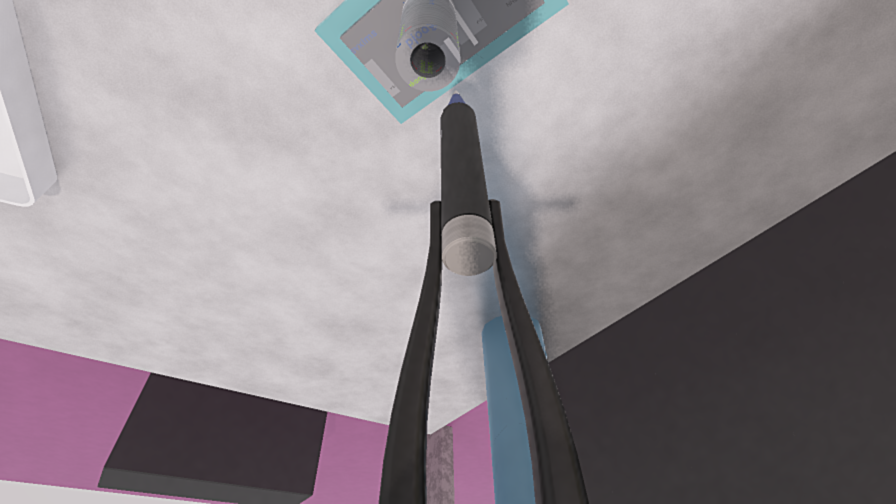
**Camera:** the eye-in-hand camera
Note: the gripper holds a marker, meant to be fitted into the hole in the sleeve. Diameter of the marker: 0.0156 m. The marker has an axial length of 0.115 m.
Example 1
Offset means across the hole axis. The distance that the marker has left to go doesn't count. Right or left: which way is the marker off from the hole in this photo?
It's off to the right.

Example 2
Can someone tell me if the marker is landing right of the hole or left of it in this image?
It's landing right of it.

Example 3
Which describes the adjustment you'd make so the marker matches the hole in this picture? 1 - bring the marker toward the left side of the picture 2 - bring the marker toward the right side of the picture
1

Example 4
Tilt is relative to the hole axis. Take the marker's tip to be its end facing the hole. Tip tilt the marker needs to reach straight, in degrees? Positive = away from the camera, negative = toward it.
-3°

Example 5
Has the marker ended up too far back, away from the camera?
Yes

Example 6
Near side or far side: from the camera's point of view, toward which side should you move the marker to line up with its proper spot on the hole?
Near side
